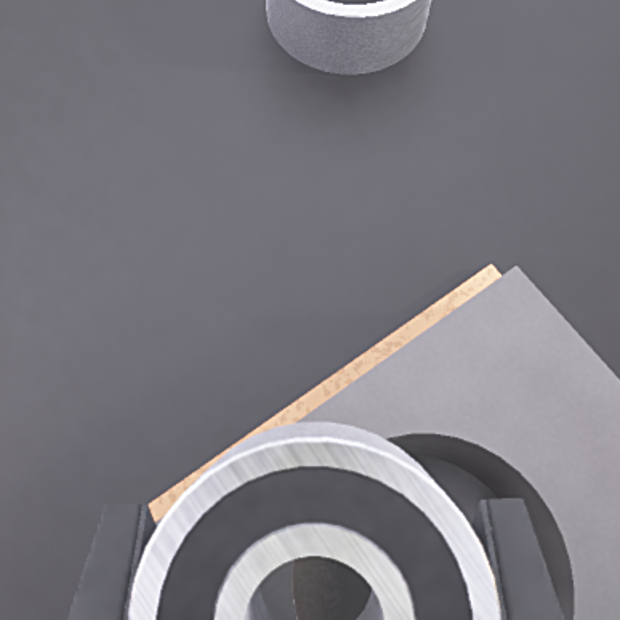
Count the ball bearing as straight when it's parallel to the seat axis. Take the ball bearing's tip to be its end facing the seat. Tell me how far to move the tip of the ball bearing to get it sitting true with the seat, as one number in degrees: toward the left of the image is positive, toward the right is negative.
2°
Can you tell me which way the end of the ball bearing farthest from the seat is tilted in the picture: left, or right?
Left
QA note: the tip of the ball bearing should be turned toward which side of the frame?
Left
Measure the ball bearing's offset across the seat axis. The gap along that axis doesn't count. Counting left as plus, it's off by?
16 mm
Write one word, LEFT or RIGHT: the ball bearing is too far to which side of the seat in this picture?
LEFT
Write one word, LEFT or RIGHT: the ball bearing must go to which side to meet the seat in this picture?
RIGHT
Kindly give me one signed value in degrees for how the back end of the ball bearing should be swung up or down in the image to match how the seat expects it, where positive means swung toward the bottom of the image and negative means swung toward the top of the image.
-17°
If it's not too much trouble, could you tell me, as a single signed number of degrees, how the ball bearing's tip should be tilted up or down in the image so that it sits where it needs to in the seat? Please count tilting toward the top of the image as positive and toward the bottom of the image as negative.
-17°
